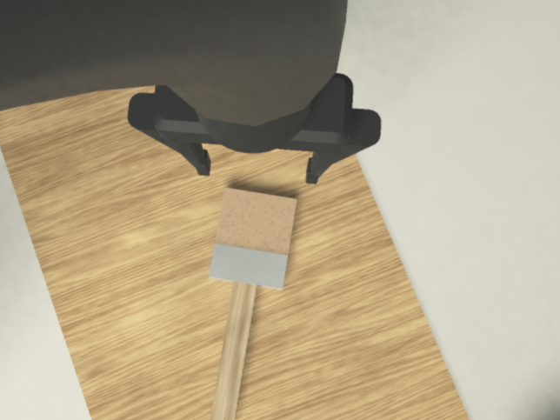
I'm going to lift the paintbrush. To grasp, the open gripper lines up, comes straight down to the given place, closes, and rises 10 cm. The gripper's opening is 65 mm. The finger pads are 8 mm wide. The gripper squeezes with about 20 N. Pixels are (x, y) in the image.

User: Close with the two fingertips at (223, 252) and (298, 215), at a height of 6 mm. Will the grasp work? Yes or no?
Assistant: No
